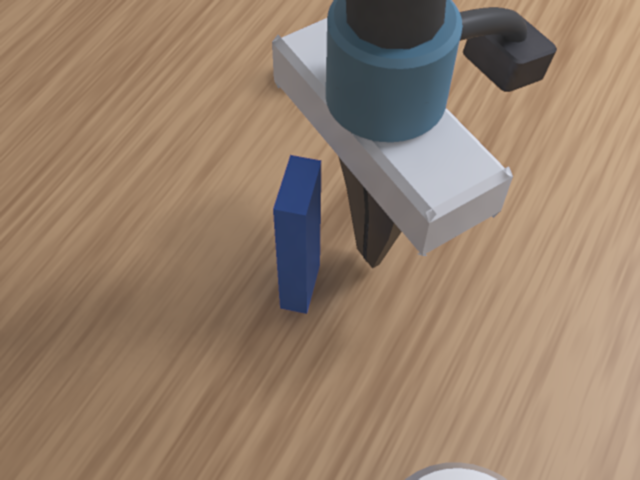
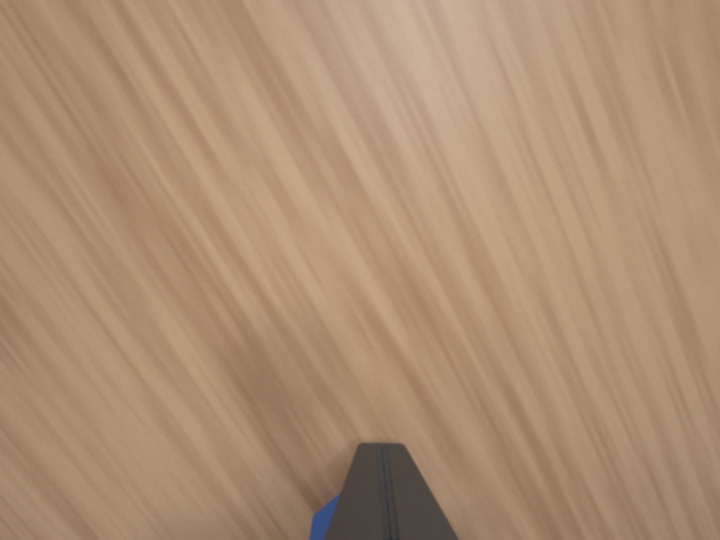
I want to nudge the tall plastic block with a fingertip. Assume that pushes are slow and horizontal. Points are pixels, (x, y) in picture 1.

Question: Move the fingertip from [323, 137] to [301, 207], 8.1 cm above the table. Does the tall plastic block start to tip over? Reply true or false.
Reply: true
